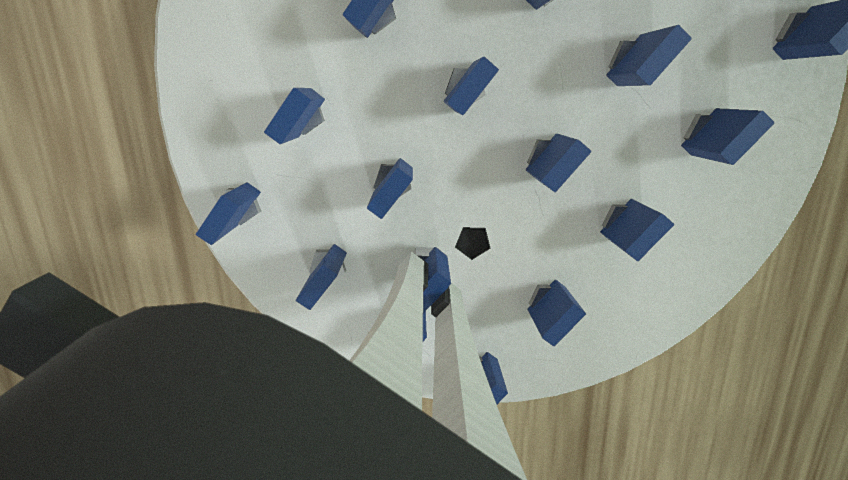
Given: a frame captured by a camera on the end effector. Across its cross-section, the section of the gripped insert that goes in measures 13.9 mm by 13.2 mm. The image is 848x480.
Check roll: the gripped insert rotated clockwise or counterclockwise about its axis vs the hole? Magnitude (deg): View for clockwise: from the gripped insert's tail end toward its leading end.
1° clockwise
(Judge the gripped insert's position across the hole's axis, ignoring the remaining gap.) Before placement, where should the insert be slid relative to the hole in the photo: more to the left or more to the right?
It should be slid more to the right.
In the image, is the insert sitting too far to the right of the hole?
No
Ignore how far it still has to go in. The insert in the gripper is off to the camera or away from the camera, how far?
Away from the camera, 2.2 mm.
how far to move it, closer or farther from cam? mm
closer, 2.2 mm
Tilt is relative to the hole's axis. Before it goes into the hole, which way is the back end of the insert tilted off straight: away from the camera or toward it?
The back end is tilted 2° away from the camera.
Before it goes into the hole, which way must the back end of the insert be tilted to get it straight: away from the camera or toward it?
The back end must be tilted 2° toward the camera.
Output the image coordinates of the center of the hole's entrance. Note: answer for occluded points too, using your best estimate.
[473, 242]
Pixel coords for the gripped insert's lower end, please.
[426, 261]
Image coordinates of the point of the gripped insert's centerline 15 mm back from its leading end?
[426, 277]
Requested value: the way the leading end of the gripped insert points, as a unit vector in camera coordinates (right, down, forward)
[0.00, -0.34, 0.94]
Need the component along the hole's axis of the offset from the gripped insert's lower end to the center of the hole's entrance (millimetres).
3.5
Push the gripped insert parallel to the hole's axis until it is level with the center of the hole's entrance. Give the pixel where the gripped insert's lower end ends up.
[426, 257]
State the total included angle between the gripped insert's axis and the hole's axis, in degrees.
2
